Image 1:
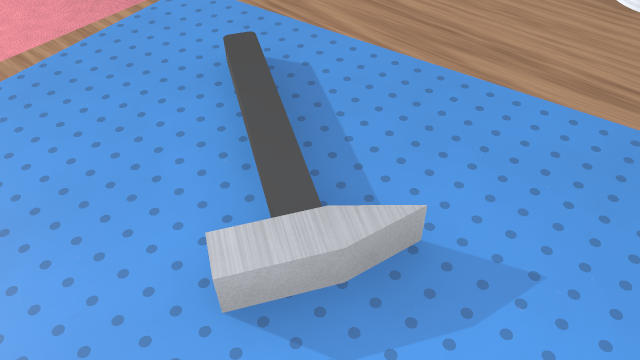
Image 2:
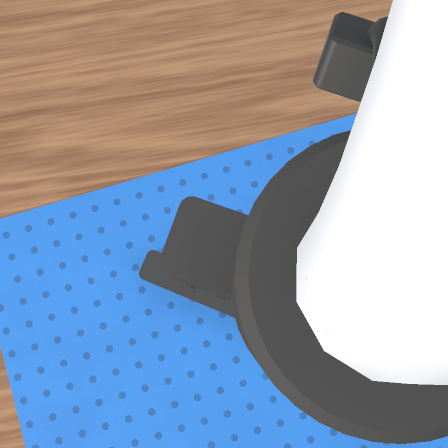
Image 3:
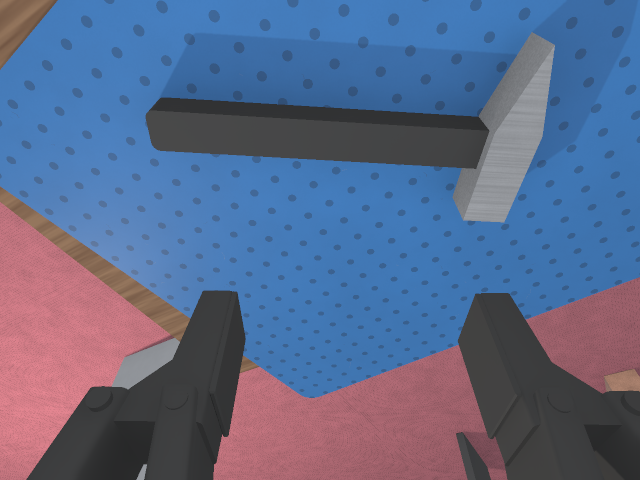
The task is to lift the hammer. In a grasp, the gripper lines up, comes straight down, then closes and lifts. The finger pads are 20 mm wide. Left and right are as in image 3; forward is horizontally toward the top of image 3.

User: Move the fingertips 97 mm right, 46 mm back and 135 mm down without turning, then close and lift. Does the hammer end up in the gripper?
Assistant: Yes
